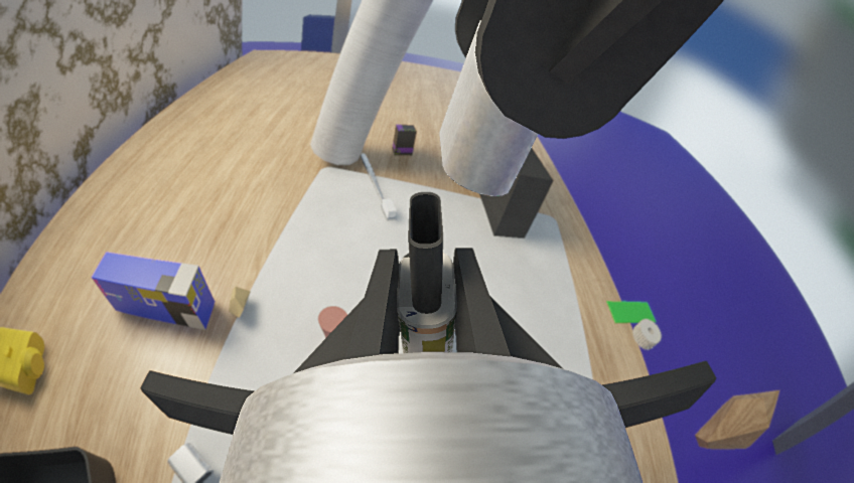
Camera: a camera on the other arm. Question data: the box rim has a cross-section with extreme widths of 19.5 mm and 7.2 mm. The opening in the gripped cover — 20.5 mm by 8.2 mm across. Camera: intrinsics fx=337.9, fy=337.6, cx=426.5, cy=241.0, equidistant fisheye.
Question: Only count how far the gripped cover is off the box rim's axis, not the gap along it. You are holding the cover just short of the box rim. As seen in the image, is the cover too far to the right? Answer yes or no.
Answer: Yes

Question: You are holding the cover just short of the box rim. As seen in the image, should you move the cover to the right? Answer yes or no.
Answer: No

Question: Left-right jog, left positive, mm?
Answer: 9 mm

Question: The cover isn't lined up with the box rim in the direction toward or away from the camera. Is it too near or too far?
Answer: Too far

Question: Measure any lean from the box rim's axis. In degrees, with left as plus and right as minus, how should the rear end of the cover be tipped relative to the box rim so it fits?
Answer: +17°

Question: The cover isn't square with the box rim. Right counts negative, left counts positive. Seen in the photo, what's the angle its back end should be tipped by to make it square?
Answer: 17°
